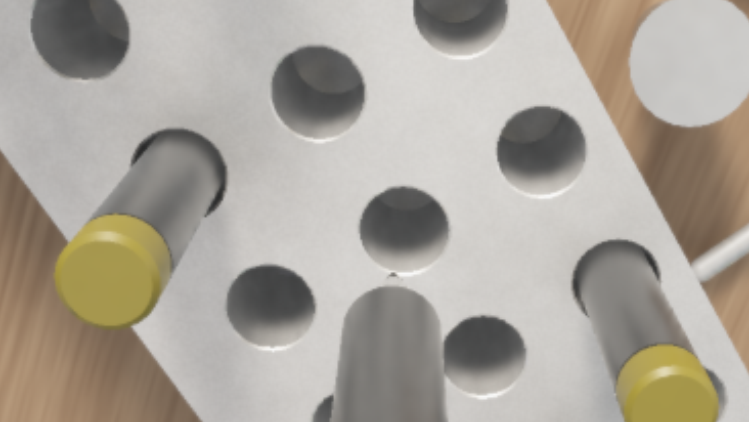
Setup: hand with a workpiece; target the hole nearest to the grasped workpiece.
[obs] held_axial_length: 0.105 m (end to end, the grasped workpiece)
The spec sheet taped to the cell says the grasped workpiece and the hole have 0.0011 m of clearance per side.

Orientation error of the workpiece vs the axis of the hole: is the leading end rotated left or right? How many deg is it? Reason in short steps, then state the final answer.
Leading end at [393, 276]
50 mm back along its center line: [390, 398]
If it were straight, that would be at [386, 398]
The difference has a component of 3.3 px right
At about 7.81 px/mm, that's 3.3 / 7.81 = 0.4 mm
Its tail end leans asin(0.4 / 50) = 0° that way
Answer: 0°

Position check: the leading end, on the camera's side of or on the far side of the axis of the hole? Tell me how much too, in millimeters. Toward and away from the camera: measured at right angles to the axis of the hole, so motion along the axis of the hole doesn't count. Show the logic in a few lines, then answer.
Leading end at [393, 276], hole at [404, 230]
Gap along the axis ≈ 31.3 mm
Pushed straight in, it lands at [396, 223]
Its miss has a component of 7.2 px towards the camera
Scale that way ≈ 5.21 px/mm
Offset = 7.2 / 5.21 = 1.4 mm
Answer: 1.4 mm to the camera's side
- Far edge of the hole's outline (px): [402, 273]
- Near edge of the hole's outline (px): [406, 187]
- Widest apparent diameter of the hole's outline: 90 px
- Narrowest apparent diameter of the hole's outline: 85 px
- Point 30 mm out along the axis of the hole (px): [402, 282]
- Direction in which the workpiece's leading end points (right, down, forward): [-0.09, -0.37, 0.92]
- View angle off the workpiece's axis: 18°
